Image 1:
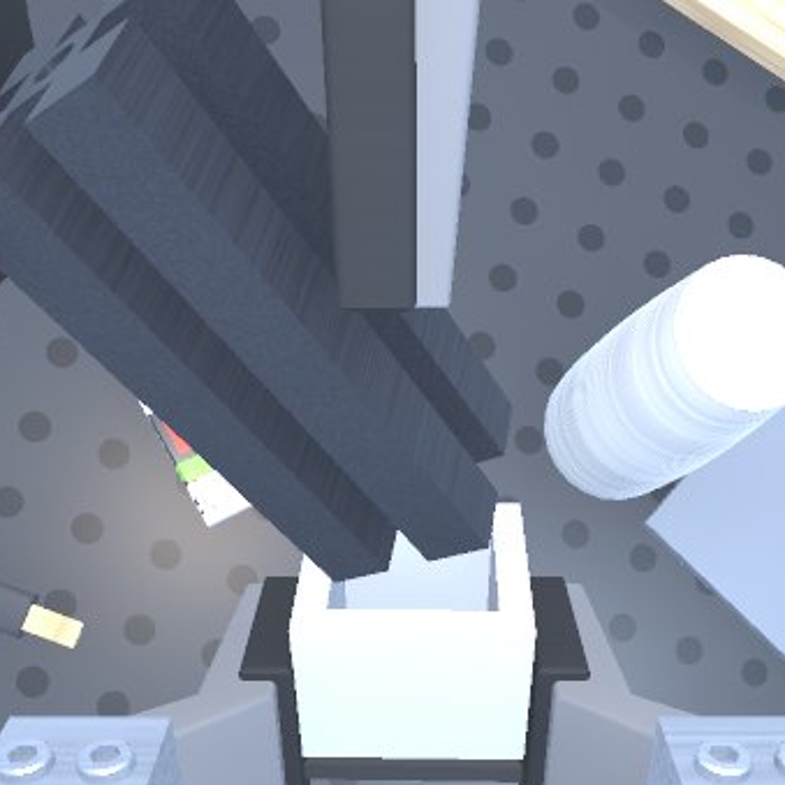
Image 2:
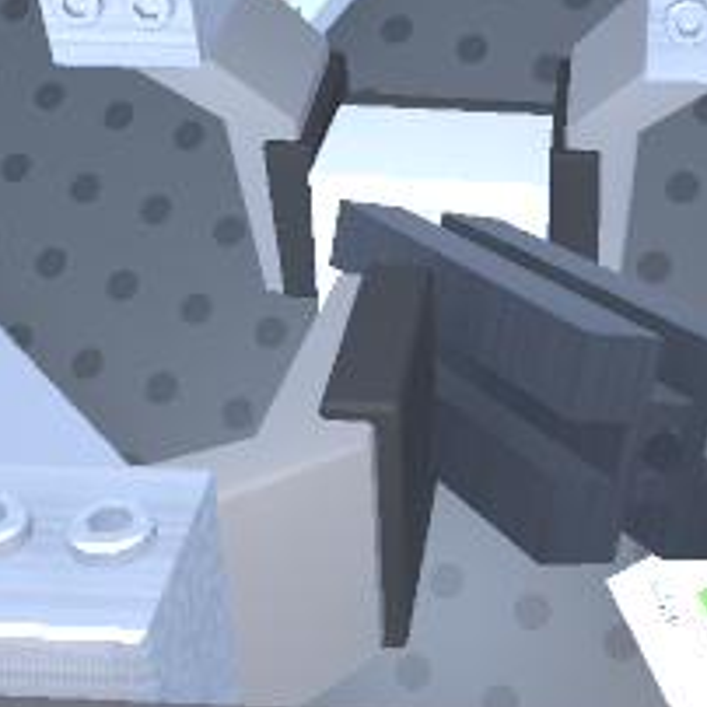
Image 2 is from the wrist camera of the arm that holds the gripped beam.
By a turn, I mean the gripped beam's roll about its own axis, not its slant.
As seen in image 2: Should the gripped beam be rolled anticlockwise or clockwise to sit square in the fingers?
Anticlockwise

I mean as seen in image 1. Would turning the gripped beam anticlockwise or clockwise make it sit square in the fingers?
Anticlockwise

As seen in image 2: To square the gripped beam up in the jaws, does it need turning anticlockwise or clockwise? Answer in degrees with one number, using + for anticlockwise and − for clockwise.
10

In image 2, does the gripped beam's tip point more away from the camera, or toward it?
Away

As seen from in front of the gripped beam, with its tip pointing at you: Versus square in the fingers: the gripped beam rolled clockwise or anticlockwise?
Anticlockwise
